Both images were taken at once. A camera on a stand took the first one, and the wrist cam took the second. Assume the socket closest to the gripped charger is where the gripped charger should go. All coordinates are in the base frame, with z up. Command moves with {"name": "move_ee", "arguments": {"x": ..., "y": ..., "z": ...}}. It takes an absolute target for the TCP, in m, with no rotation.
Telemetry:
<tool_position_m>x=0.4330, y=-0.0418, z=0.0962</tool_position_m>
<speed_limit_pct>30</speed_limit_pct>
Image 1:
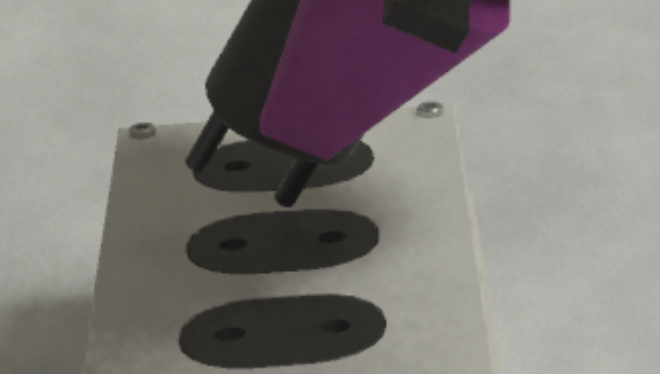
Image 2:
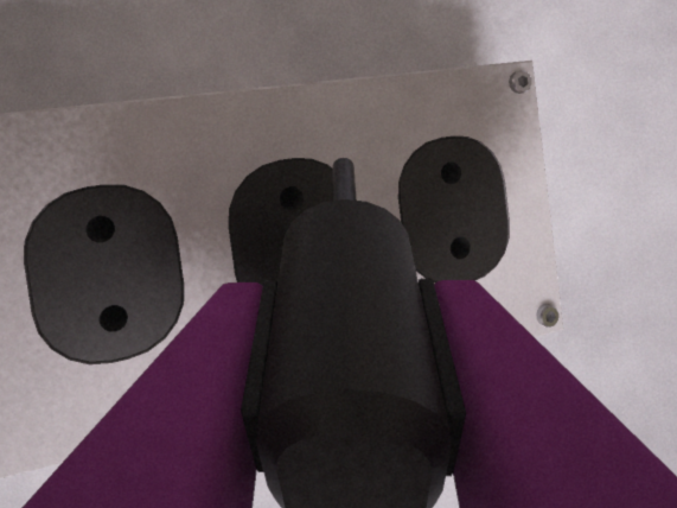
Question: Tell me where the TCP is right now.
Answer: x=0.4330, y=-0.0418, z=0.0962
